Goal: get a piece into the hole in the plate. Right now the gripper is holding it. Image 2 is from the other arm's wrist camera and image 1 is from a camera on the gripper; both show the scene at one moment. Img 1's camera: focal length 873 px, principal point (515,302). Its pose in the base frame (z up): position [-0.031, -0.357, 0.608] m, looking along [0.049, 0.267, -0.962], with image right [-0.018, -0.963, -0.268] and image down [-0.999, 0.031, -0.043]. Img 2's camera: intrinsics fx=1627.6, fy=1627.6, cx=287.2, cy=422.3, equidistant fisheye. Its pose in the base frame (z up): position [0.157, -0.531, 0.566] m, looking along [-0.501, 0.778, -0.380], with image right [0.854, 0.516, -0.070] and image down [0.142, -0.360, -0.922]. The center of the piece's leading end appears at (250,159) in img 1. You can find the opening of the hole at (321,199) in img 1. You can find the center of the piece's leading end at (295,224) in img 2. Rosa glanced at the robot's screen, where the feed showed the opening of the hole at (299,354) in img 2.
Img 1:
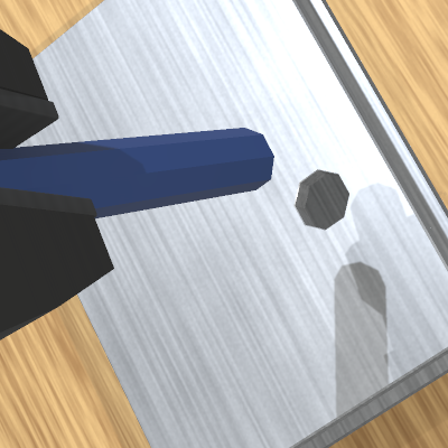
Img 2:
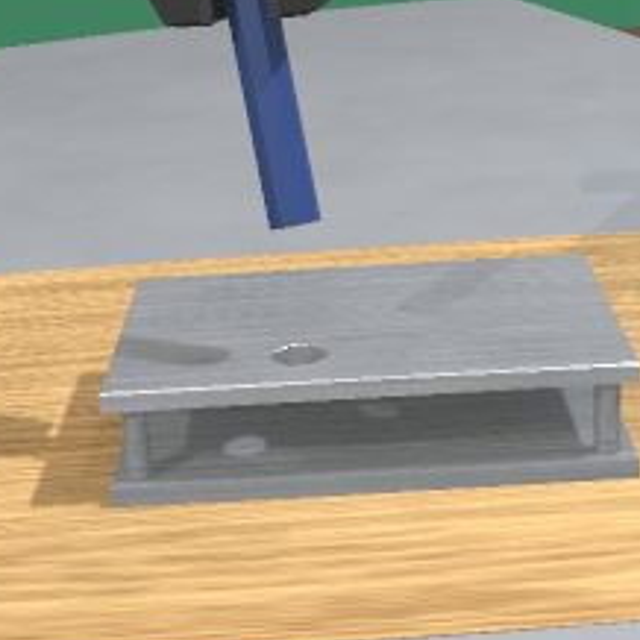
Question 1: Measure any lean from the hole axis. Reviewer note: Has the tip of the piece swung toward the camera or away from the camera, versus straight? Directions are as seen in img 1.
The tip has swung 6° toward the camera.

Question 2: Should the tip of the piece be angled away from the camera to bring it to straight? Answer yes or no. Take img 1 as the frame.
yes

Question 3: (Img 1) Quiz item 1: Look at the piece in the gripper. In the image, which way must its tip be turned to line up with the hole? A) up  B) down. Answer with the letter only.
B

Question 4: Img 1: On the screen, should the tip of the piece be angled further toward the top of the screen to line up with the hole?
No

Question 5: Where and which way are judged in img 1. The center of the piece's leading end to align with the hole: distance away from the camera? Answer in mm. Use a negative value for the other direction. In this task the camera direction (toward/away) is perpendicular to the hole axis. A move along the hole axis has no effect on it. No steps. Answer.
1

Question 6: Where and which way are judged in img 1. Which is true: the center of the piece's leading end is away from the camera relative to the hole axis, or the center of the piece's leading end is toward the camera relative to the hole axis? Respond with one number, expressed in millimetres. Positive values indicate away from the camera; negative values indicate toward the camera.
-1

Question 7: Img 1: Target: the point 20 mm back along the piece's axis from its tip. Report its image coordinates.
(151,172)

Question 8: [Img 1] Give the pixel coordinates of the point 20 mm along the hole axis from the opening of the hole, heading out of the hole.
(265,181)

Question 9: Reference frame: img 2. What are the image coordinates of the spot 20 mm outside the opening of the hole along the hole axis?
(292,257)

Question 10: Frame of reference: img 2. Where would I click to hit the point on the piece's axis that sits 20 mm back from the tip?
(275,122)

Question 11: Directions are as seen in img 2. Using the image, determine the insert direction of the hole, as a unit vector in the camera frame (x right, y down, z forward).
[0.07, 0.92, 0.38]

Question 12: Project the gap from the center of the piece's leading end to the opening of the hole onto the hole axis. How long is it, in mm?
27 mm

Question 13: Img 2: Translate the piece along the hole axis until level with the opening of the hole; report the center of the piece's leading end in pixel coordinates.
(305,358)

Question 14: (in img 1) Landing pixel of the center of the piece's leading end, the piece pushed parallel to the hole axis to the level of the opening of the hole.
(329,187)

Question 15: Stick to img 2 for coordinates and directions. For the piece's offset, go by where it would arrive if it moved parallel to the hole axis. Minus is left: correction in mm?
-1 mm

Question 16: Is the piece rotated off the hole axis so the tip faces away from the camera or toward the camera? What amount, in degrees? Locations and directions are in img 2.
toward, 18°

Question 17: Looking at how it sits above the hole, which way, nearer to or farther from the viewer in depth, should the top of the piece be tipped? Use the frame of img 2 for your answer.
Toward the viewer
